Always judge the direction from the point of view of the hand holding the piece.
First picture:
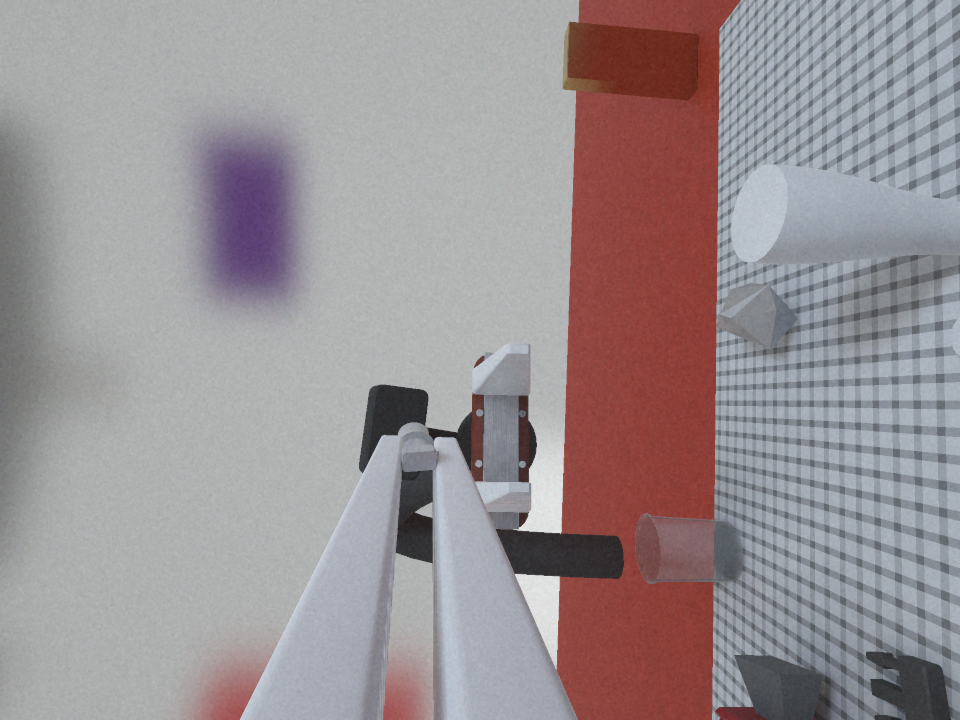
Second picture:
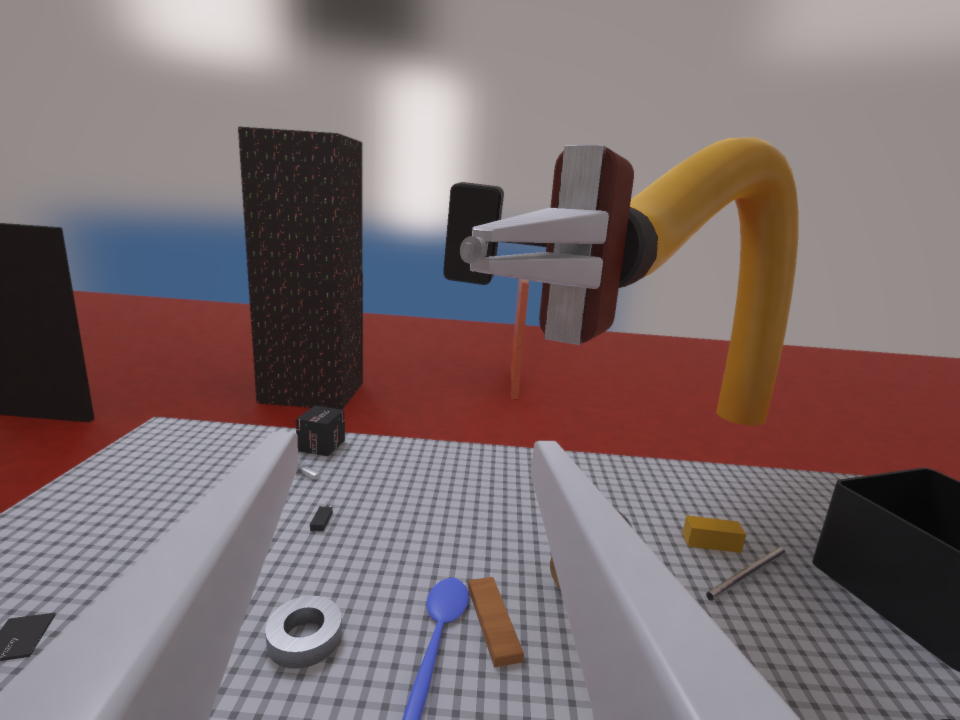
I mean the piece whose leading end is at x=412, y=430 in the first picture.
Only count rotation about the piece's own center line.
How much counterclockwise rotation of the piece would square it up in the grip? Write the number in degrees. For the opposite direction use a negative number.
-6
